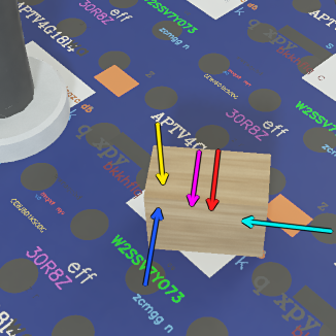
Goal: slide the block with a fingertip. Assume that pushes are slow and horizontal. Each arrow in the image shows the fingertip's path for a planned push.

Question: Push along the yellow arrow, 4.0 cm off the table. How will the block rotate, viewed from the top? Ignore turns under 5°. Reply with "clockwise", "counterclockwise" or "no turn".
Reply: counterclockwise
